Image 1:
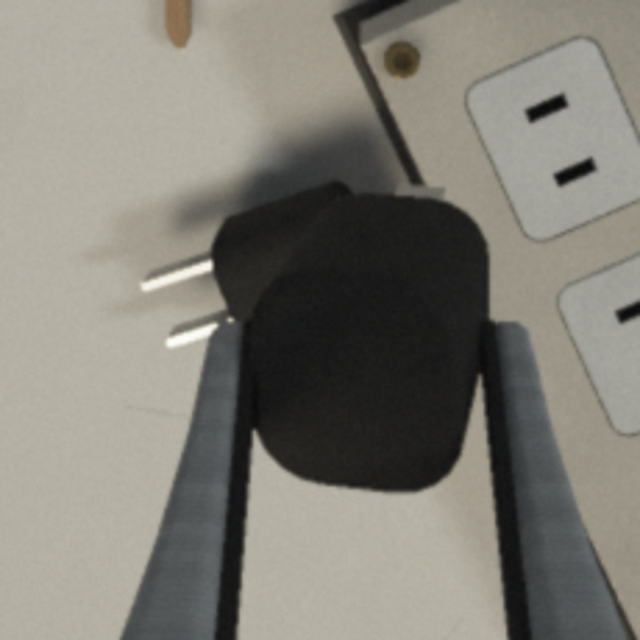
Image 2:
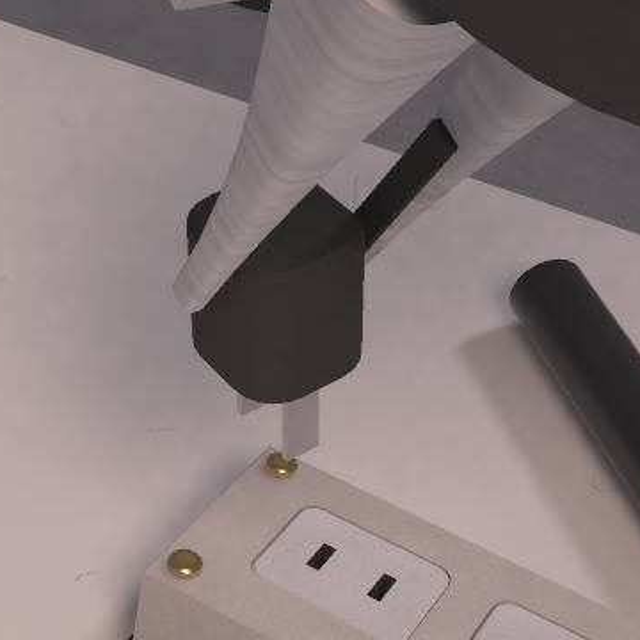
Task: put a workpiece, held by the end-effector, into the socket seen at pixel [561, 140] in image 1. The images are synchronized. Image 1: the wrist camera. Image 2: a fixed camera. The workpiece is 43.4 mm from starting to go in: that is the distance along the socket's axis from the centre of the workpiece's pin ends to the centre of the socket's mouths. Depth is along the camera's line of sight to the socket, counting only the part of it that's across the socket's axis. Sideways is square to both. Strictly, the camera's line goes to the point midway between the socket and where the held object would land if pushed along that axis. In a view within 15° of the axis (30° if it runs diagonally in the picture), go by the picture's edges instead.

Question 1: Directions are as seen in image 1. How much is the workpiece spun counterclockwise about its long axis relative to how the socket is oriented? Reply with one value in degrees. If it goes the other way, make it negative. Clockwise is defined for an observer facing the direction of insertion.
-24.7
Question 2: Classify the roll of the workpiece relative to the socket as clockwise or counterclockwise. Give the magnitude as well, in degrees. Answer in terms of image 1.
24.7° clockwise
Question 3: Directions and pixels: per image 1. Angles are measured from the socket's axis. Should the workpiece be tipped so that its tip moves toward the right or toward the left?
Its tip should move toward the left.
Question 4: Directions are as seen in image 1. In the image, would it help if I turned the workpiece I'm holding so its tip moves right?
No
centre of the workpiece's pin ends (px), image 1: (422, 234)
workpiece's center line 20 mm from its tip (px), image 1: (396, 292)
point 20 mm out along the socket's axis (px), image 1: (582, 174)
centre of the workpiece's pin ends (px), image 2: (277, 429)
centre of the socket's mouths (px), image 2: (351, 571)
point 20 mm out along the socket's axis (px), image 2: (370, 489)
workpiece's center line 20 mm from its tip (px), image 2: (276, 340)
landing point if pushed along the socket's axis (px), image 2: (239, 621)
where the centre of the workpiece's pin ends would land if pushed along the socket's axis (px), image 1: (408, 148)
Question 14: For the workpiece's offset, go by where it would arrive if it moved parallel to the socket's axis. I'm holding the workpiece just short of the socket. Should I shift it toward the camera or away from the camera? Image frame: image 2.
I should shift it away from the camera.
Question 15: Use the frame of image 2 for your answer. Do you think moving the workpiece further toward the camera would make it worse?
Yes
